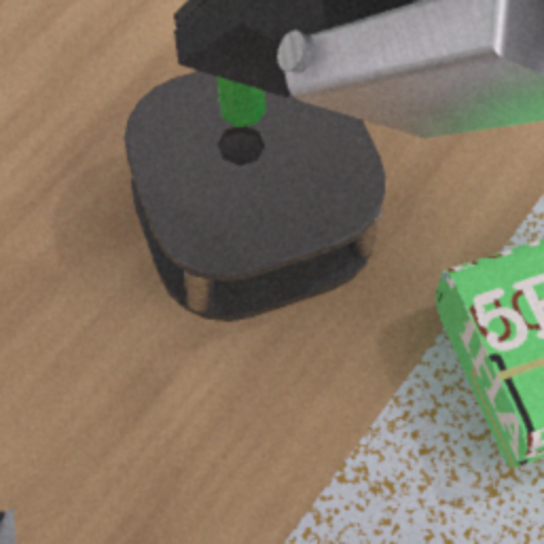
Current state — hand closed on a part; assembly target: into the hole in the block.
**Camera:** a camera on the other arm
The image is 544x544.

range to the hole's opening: 22.7 cm
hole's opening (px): (241, 145)
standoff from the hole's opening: 26.4 mm
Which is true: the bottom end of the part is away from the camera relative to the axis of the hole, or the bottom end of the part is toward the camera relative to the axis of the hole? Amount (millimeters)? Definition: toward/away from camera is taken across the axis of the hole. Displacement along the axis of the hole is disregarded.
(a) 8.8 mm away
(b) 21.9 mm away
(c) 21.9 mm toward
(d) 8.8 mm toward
d
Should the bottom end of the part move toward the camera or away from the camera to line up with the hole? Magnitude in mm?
8.8 mm away
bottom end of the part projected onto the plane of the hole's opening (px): (242, 188)
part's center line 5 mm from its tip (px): (241, 91)
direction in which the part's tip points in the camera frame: [0.04, 0.52, 0.85]
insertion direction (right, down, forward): [-0.01, 0.54, 0.84]
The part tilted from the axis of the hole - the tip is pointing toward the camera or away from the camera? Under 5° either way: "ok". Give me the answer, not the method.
ok
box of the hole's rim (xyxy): [218, 125, 264, 165]
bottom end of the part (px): (242, 108)
